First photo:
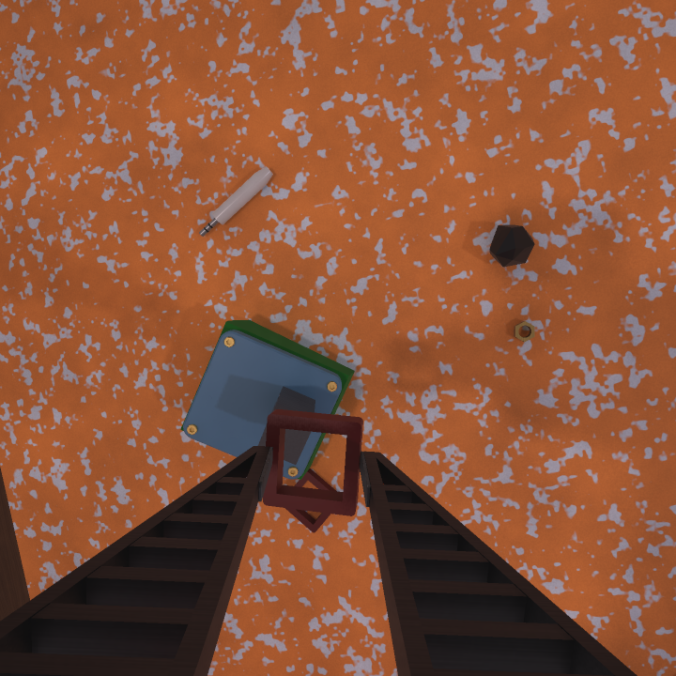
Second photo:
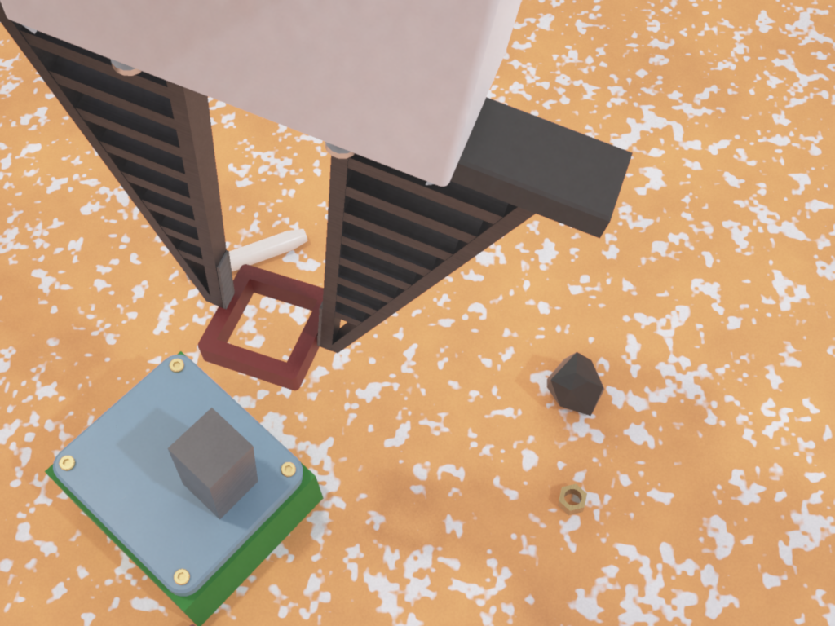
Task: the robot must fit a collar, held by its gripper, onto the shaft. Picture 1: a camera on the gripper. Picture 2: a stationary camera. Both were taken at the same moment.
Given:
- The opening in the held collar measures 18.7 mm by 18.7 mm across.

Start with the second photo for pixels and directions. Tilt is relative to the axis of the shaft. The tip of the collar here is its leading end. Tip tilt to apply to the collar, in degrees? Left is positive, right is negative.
+6°

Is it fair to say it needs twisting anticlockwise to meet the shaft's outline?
No

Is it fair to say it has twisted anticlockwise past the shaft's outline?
Yes

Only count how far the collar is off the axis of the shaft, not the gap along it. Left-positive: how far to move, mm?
21.2 mm

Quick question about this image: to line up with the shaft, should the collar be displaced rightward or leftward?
It should be displaced leftward.

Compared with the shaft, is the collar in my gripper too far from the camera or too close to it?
It's too far from the camera.

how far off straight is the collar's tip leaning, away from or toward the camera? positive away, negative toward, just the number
-8°

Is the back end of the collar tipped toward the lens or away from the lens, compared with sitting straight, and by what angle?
Away from the lens, 8°

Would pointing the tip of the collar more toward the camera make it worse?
Yes
